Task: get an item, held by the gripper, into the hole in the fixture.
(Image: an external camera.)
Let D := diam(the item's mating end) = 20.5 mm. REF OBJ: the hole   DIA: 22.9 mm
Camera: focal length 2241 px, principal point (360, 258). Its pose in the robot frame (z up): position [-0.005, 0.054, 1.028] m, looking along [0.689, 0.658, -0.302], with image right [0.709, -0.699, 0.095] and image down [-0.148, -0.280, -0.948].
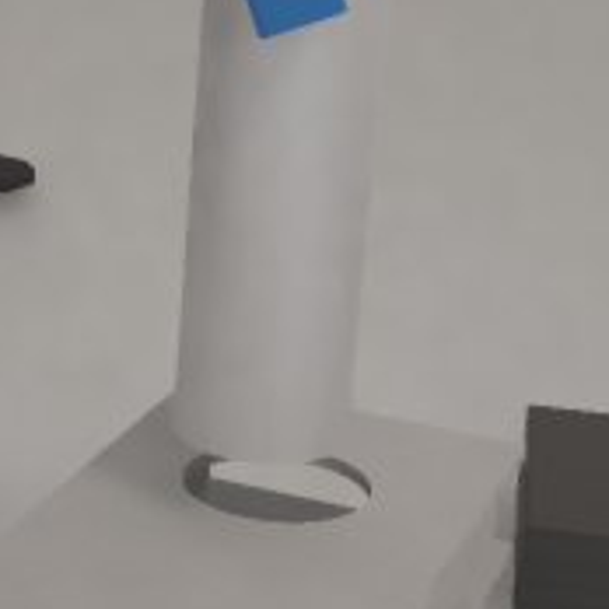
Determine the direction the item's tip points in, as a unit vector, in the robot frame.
[0.00, -0.01, -1.00]

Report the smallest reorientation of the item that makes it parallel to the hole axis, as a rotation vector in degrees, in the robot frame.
[1, 0, 0]

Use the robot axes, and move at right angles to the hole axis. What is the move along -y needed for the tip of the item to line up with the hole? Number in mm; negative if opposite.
-2

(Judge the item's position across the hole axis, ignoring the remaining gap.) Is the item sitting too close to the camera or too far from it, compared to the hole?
Too close

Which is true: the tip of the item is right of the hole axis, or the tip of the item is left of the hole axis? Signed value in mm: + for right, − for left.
-2
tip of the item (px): (260, 430)
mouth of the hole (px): (276, 482)
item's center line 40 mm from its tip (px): (288, 96)
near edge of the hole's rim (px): (273, 521)
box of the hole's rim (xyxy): [181, 445, 370, 522]
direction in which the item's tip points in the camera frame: [-0.09, 0.95, 0.29]
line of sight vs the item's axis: 68 degrees
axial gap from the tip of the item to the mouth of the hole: 9 mm
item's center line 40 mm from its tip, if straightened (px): (290, 97)
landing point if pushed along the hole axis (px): (254, 498)
